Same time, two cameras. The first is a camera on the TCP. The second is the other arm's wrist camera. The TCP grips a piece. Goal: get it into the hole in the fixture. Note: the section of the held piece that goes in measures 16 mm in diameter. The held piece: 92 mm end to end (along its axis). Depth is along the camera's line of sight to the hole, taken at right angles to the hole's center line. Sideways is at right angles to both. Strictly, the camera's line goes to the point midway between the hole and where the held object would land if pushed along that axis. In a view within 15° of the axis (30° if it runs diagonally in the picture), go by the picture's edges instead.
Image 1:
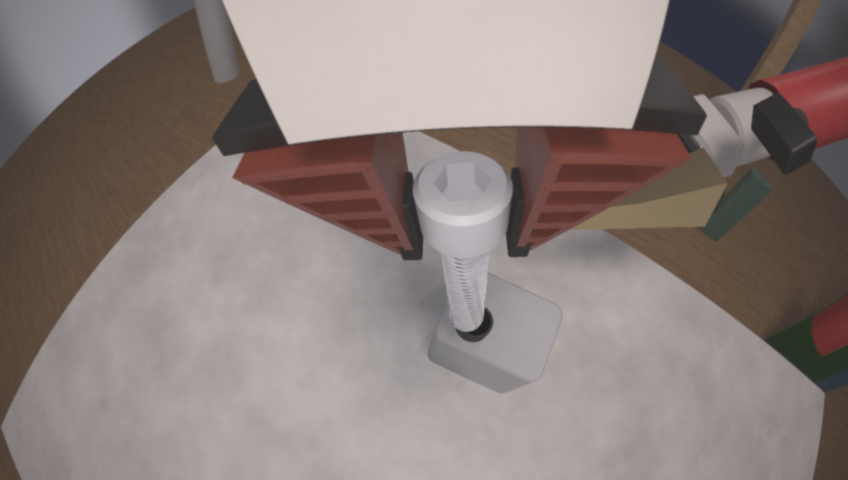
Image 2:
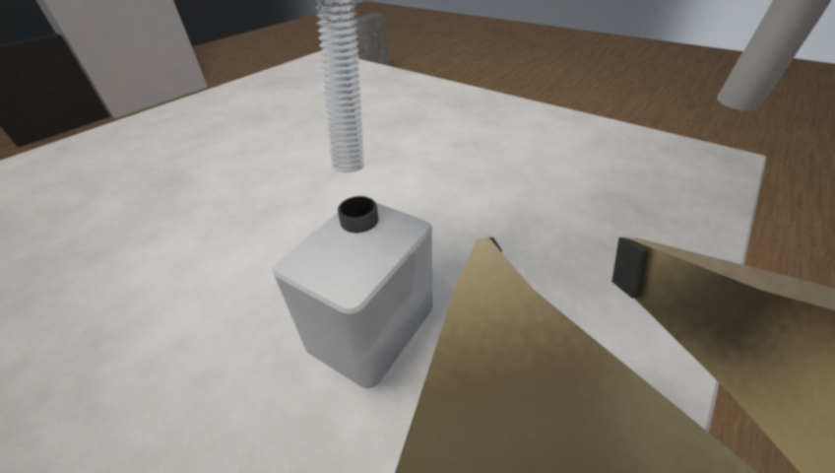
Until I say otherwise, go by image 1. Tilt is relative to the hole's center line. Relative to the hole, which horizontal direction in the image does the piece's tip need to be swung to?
Left

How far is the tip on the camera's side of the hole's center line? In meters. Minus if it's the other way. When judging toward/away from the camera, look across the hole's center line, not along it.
0.007

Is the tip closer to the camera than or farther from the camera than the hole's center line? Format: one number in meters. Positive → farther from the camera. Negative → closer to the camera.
-0.007

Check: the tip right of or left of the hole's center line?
Left

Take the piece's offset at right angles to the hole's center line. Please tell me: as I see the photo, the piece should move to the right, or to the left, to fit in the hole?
To the right
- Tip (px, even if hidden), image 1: (466,316)
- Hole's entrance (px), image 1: (475,320)
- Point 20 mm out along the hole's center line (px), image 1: (483,307)
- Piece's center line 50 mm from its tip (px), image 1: (465,264)
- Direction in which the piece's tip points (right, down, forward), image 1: [0.12, 0.55, 0.83]
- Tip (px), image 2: (348,166)
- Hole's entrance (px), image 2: (357,206)
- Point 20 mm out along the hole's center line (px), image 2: (350,171)
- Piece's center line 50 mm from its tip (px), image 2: (339,49)
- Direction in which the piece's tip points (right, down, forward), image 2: [-0.03, 0.84, 0.54]
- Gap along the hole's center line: 0.018 m
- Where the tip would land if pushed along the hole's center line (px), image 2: (353,197)
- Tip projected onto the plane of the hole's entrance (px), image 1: (460,326)
